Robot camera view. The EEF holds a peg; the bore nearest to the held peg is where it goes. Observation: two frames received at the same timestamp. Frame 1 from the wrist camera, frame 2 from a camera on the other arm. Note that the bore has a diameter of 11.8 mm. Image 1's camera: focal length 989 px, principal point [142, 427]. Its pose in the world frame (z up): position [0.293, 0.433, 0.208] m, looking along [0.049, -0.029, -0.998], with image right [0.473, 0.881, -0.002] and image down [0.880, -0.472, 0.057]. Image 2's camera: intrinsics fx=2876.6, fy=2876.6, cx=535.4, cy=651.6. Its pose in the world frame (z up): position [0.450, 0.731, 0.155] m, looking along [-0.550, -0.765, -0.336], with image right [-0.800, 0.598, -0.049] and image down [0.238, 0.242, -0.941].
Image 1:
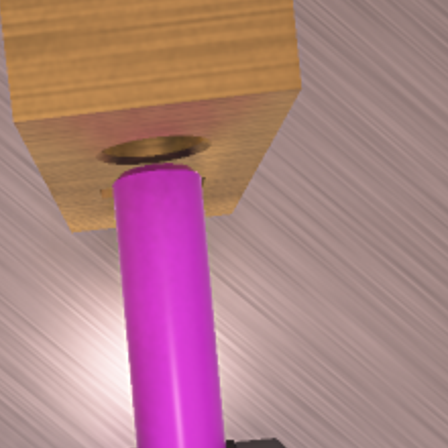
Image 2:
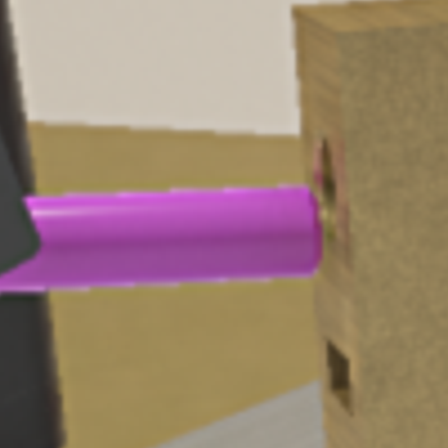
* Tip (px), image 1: [155, 173]
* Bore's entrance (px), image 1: [154, 150]
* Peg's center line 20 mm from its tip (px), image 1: [171, 340]
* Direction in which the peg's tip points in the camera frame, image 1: [-0.09, -1.00, -0.01]
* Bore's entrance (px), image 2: [325, 185]
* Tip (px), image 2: [316, 231]
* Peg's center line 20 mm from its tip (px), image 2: [145, 238]
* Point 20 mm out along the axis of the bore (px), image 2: [155, 201]
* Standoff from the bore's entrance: 1.5 mm
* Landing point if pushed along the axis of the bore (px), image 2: [328, 229]
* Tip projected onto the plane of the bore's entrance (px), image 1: [154, 160]

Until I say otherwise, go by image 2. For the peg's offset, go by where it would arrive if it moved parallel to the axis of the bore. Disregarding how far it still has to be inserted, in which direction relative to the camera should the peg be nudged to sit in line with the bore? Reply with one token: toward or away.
toward

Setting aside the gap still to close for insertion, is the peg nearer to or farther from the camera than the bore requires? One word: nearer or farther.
farther

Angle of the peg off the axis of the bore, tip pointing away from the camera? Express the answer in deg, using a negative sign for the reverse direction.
-1

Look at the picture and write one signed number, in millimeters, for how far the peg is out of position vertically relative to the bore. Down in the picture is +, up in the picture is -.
+5.2 mm

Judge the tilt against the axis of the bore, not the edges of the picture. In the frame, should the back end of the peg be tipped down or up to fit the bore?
down
